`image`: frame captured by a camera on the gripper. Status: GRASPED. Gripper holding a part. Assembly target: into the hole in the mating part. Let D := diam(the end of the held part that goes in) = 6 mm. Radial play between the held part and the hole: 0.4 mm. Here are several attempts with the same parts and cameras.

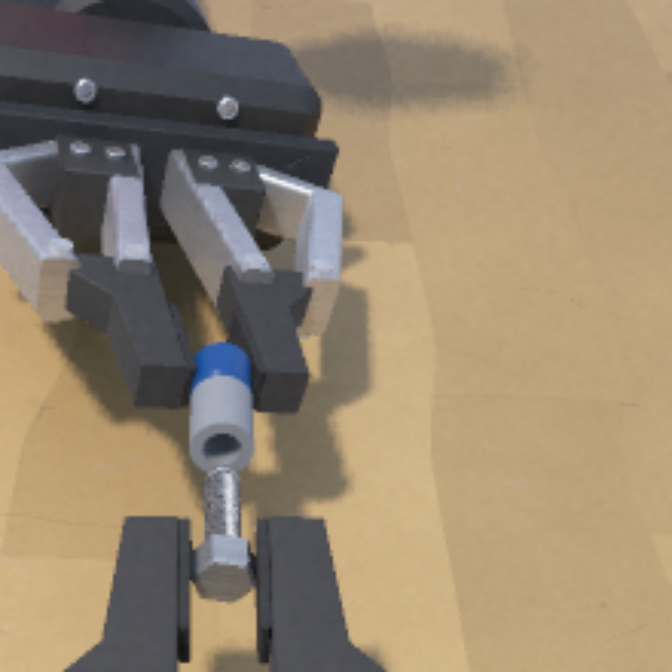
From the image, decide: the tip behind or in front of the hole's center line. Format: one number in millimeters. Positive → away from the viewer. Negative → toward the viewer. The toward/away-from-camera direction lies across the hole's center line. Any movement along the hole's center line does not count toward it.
0.0
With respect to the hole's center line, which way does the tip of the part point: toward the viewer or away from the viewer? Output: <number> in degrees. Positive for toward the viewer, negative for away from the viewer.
0.0

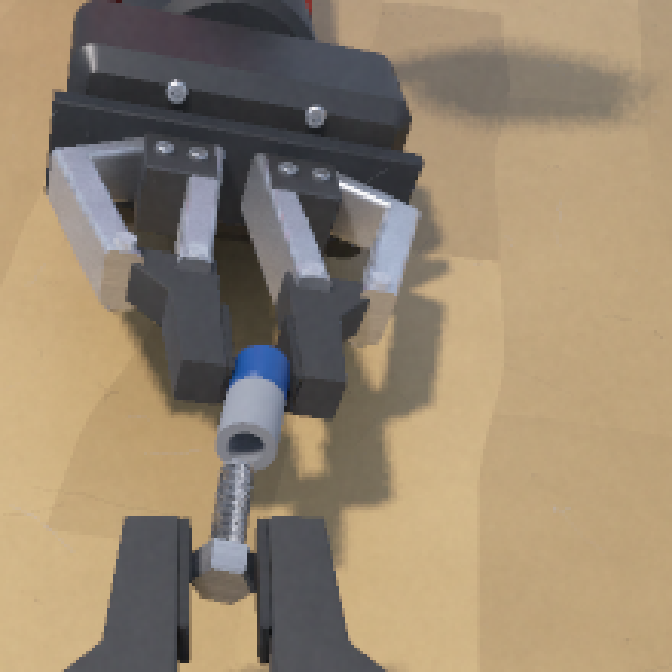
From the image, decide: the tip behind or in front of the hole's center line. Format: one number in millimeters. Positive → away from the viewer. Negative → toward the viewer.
-6.7
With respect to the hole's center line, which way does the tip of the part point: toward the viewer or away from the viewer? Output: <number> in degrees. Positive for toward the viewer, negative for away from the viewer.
+7.0

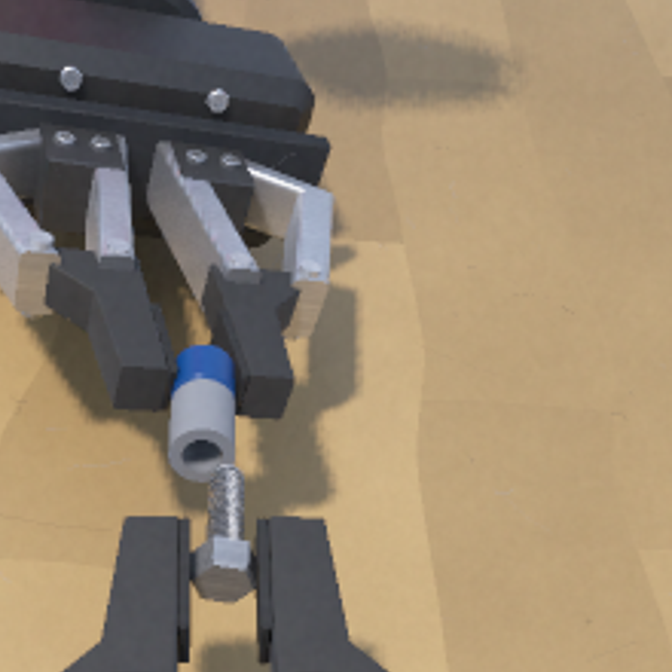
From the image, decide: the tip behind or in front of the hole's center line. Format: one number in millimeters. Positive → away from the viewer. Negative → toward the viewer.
+2.2
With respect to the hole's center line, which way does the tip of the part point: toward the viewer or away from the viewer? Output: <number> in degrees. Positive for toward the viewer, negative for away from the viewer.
+2.5

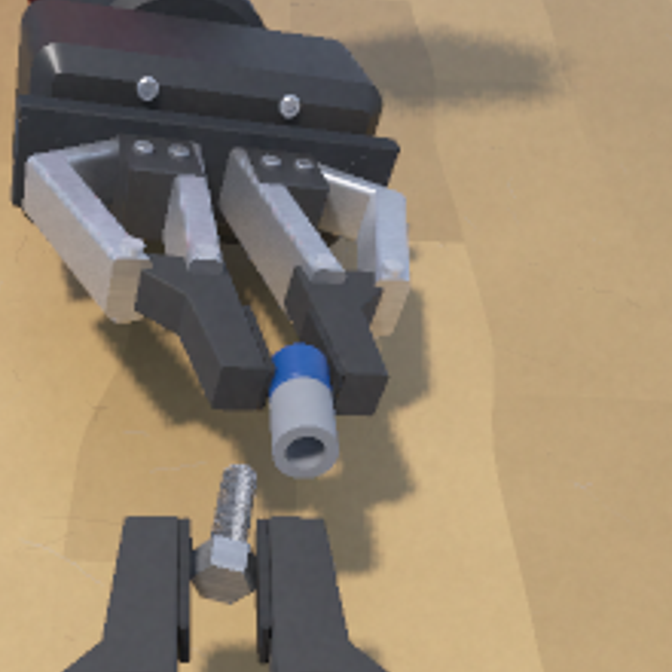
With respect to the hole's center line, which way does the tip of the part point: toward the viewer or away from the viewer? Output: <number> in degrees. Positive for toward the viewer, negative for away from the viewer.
+3.2

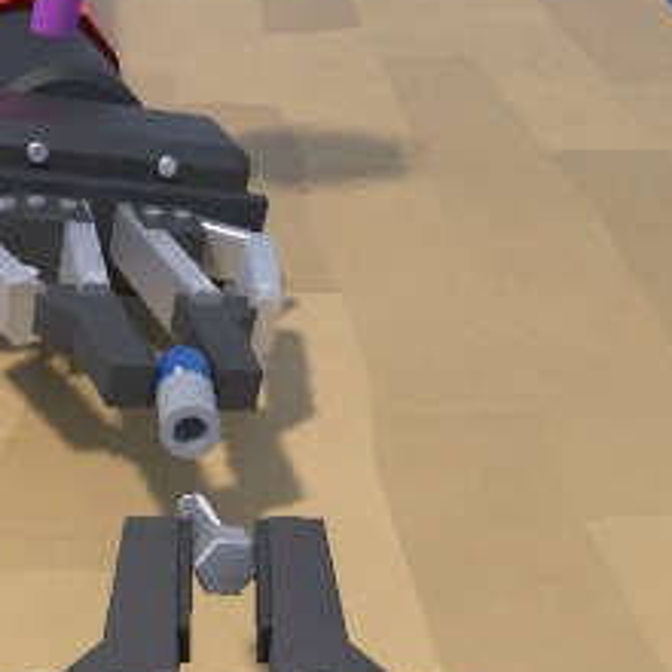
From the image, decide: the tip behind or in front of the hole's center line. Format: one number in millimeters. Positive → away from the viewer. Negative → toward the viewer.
+0.9
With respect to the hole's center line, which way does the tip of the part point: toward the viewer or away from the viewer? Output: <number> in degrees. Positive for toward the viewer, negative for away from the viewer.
-11.0

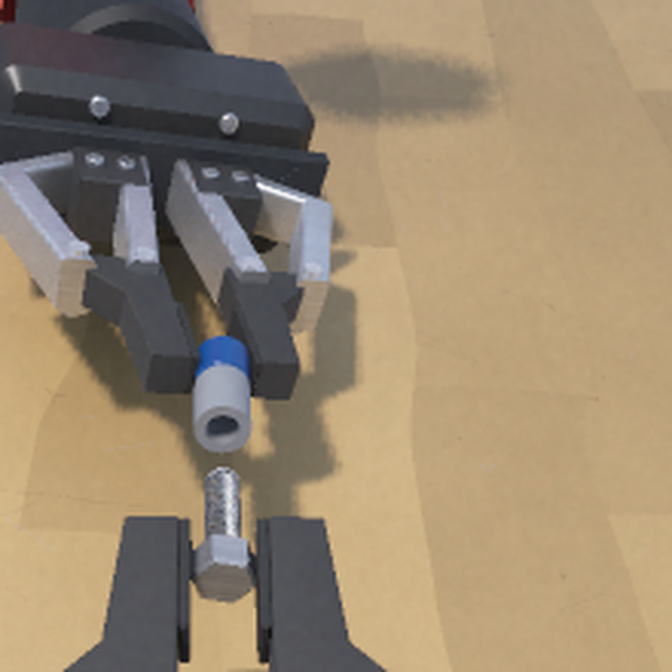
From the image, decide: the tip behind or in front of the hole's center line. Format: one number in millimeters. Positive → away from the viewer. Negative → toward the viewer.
-11.8
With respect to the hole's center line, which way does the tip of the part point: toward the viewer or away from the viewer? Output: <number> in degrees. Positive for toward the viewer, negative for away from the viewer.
0.0

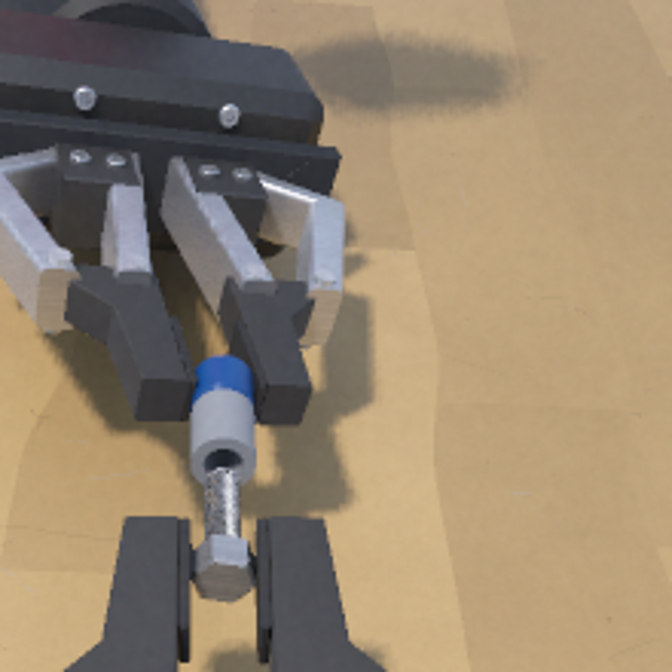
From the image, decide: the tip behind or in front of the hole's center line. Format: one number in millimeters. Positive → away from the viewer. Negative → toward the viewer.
-0.2
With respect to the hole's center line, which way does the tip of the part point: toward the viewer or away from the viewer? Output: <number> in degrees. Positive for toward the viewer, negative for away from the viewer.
+0.1

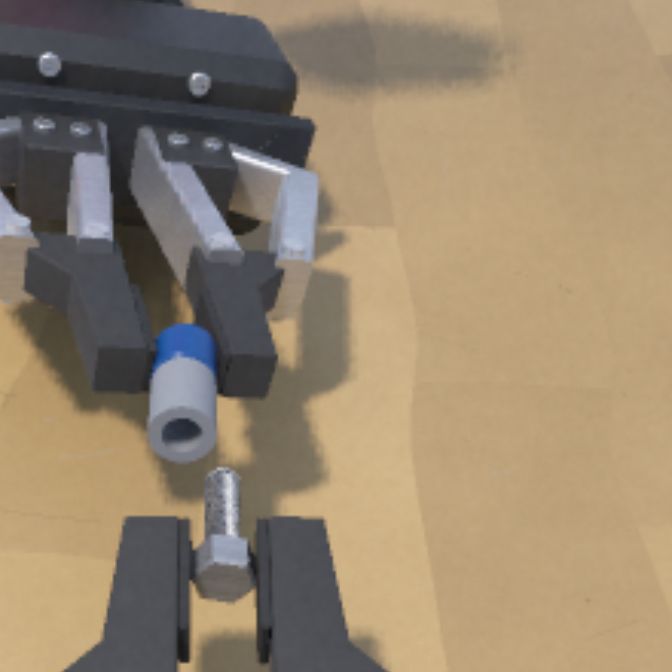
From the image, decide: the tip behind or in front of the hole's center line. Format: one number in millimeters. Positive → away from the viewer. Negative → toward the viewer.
+7.5
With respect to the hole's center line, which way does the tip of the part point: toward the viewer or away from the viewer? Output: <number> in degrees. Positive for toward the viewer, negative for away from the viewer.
0.0
